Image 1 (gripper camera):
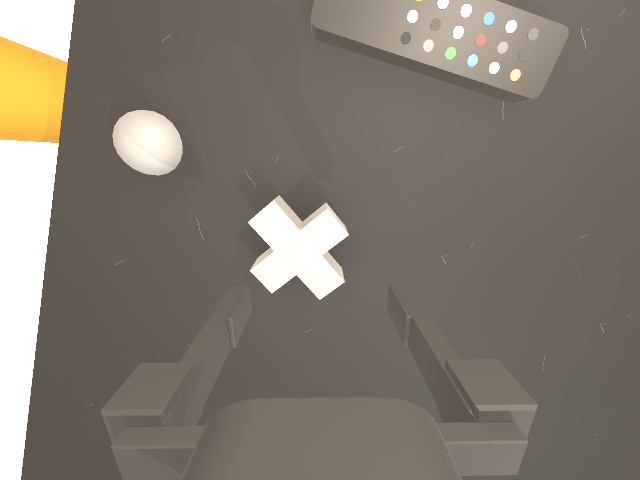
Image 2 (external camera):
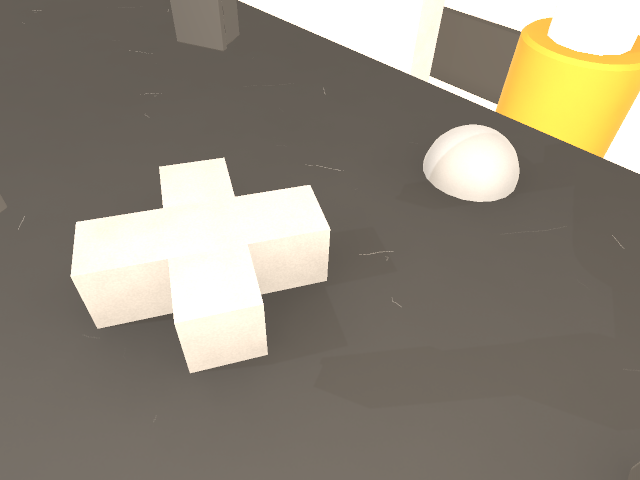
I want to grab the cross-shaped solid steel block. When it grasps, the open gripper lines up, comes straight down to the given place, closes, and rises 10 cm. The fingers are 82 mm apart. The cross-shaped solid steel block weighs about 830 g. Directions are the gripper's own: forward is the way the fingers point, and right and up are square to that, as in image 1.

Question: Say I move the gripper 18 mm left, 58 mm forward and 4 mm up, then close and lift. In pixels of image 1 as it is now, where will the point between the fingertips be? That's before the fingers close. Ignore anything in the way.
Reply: (296, 256)

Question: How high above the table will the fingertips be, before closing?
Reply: 24 mm

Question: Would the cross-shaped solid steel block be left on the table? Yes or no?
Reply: No
